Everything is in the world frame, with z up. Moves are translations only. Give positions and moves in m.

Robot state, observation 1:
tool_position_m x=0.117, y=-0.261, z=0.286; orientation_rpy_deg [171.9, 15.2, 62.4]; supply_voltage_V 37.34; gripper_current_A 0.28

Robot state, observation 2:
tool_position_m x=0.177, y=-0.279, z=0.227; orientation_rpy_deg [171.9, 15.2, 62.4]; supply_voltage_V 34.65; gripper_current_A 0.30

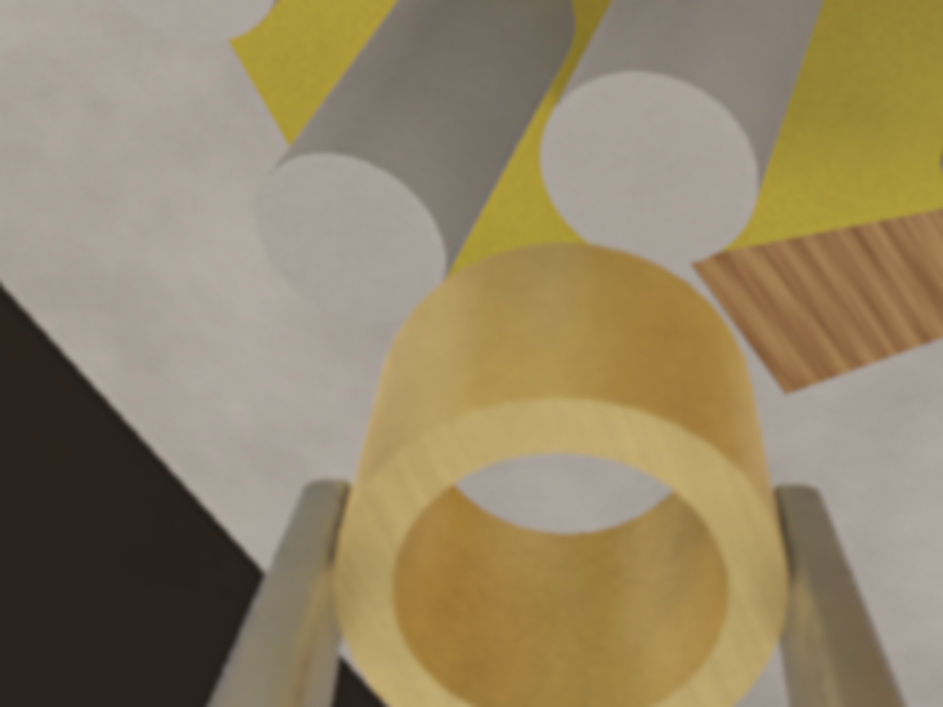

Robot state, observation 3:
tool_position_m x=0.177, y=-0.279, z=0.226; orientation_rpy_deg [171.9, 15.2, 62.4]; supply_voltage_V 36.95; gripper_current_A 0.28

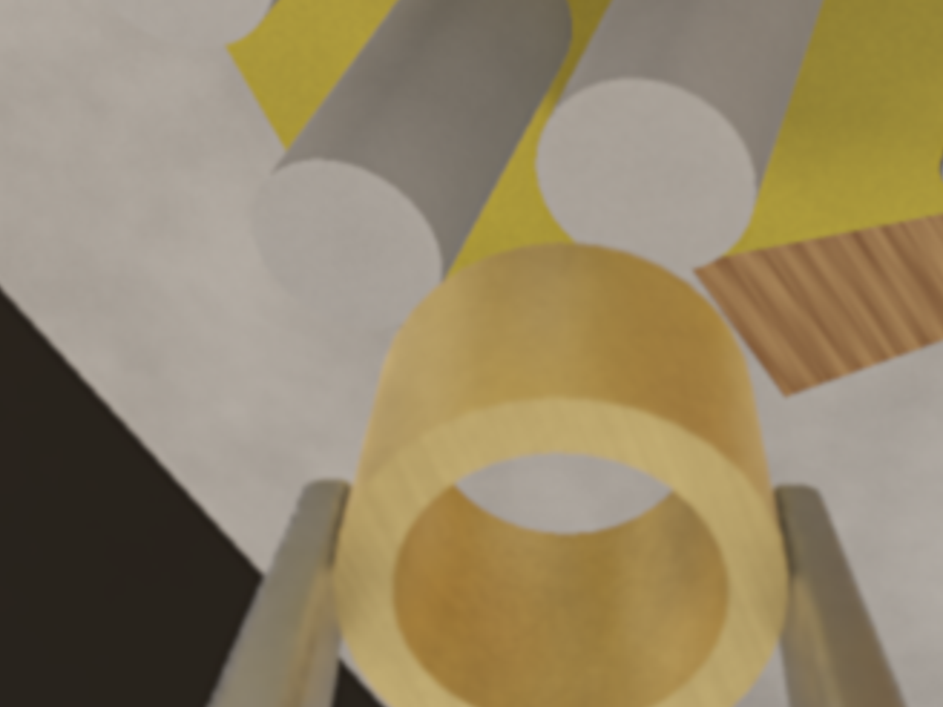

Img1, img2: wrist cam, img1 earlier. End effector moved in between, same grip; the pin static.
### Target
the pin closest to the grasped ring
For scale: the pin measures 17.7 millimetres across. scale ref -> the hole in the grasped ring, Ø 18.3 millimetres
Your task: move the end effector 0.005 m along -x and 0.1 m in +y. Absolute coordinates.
x=0.172, y=-0.179, z=0.226
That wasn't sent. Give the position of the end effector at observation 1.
x=0.117, y=-0.261, z=0.286
